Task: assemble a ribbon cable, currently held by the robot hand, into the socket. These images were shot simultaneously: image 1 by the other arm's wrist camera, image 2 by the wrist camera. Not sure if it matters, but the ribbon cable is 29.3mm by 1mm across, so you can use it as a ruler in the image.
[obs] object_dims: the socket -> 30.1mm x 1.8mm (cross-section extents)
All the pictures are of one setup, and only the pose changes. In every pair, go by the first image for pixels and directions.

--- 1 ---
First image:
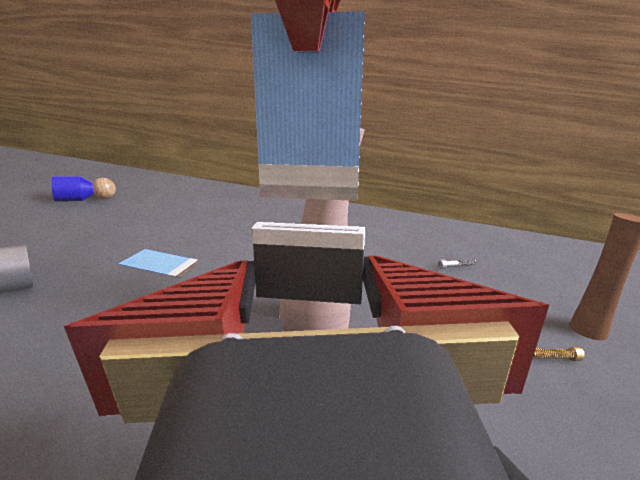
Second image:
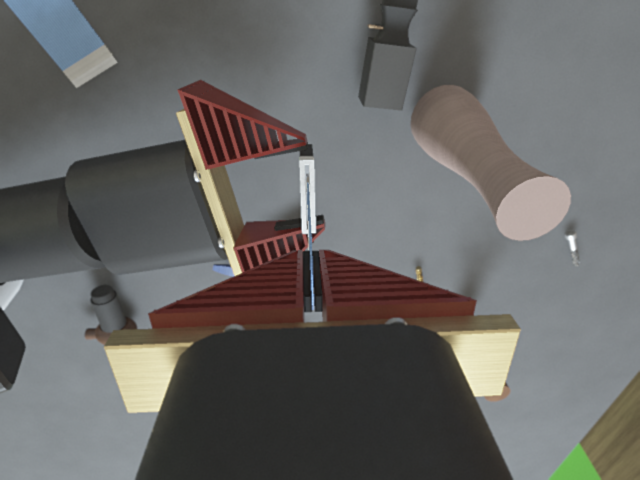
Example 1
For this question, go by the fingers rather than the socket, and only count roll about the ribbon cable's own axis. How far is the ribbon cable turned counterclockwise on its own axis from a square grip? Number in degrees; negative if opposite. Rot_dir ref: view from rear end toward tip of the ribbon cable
0
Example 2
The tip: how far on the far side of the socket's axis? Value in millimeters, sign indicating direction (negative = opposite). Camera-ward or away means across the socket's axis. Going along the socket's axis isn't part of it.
0.0
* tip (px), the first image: (308, 198)
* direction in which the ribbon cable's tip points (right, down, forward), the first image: [0.00, 0.93, 0.36]

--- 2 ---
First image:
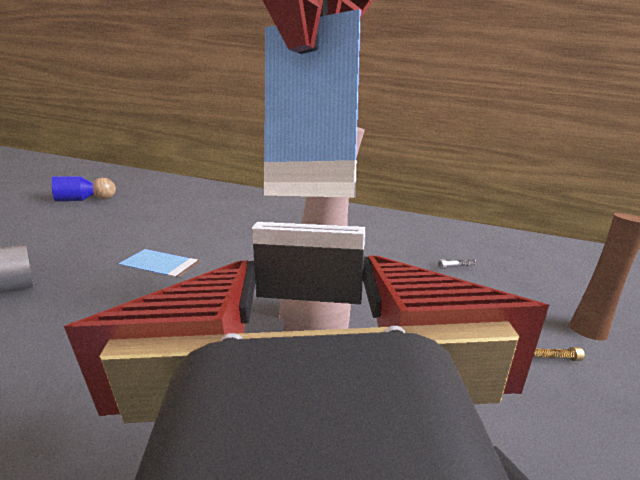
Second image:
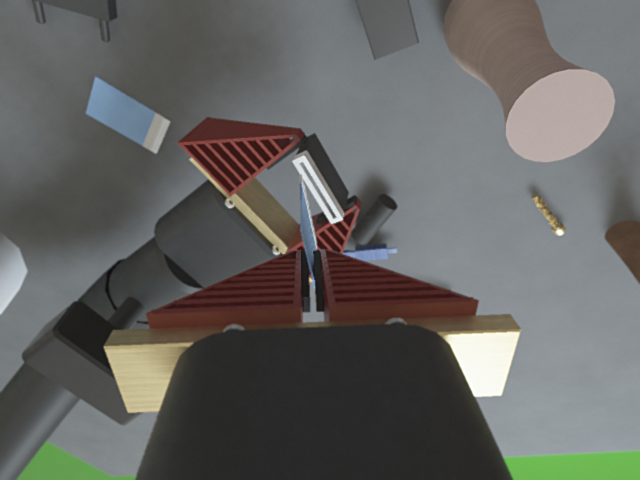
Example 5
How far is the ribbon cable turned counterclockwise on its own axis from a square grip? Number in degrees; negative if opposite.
10
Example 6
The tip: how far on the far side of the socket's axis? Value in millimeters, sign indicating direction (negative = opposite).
-2.9
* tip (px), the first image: (307, 196)
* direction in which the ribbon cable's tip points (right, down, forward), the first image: [-0.02, 0.99, 0.11]

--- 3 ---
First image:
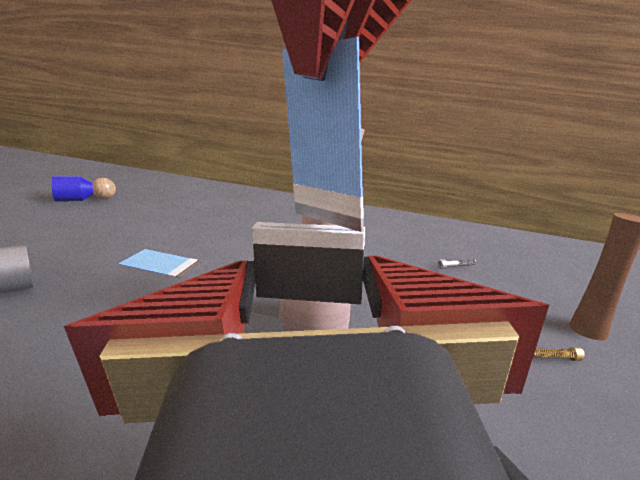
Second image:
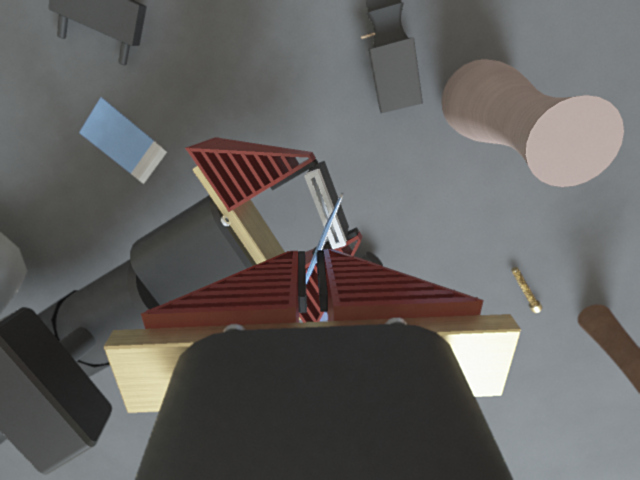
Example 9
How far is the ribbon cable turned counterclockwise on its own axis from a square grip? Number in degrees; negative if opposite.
-21
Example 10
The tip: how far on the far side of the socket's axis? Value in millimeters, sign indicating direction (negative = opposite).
-0.4
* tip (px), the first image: (326, 221)
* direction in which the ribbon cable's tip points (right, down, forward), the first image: [0.06, 0.93, 0.36]

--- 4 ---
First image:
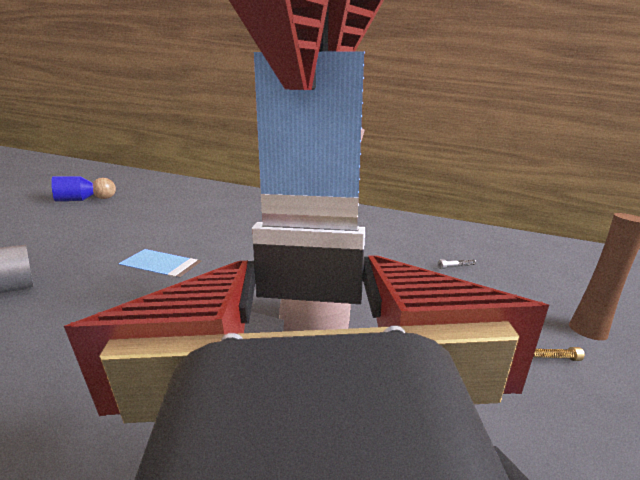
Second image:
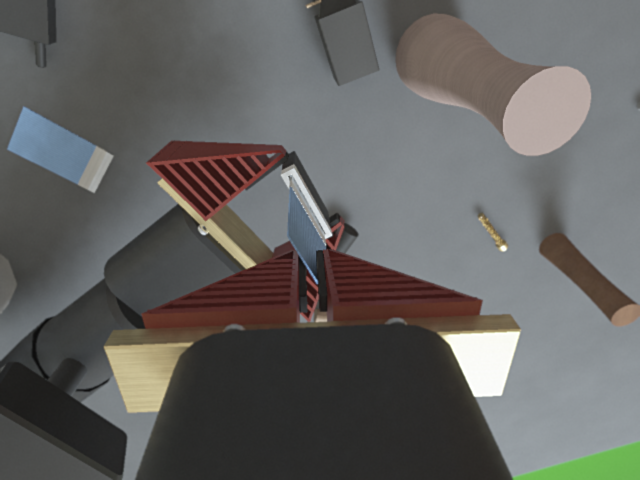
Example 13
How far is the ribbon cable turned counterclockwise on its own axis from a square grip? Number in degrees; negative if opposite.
26
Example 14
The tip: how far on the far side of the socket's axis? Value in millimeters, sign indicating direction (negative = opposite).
0.0
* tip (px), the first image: (309, 227)
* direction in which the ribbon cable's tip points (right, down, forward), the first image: [0.00, 0.93, 0.37]

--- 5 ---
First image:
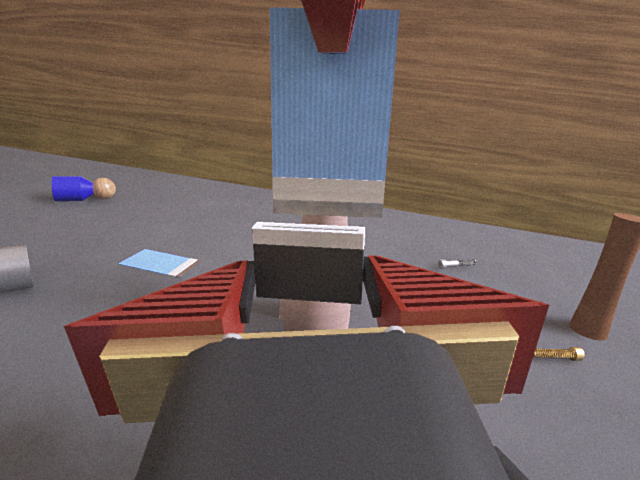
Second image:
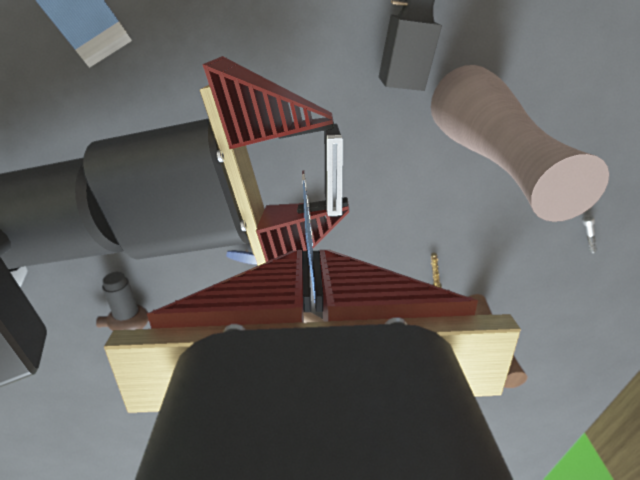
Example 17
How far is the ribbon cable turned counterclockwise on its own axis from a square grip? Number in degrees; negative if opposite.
5
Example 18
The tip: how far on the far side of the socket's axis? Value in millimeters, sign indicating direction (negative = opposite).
-13.0
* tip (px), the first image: (327, 215)
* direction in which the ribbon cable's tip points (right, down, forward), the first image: [-0.03, 0.93, 0.36]

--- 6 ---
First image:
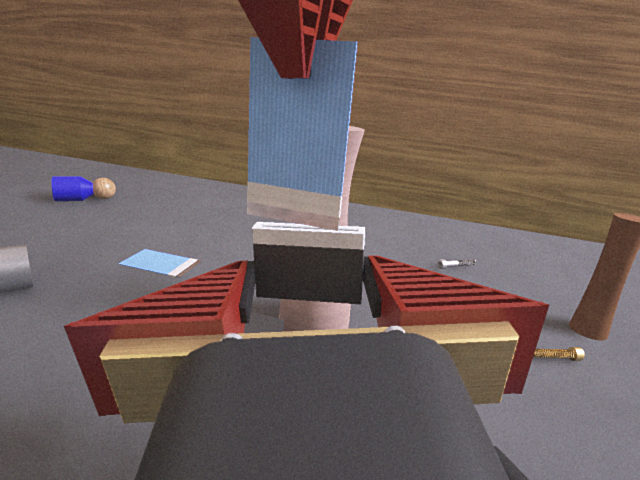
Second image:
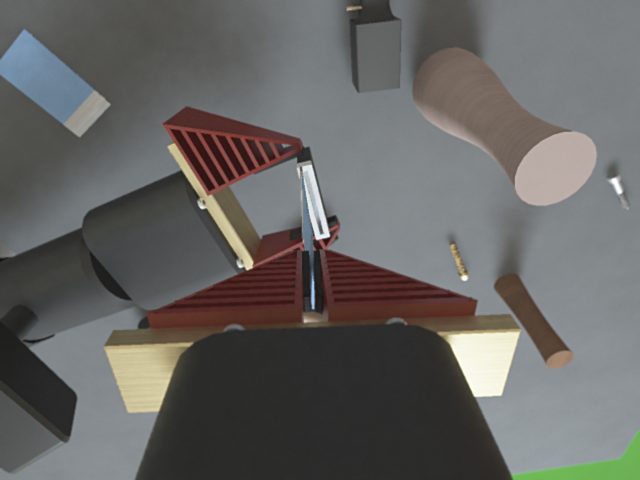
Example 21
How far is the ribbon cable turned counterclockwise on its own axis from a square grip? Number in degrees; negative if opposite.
0
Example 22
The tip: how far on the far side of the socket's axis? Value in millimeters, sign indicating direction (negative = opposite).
-3.3
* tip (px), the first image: (291, 221)
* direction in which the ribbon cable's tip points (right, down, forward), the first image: [-0.08, 0.94, 0.34]
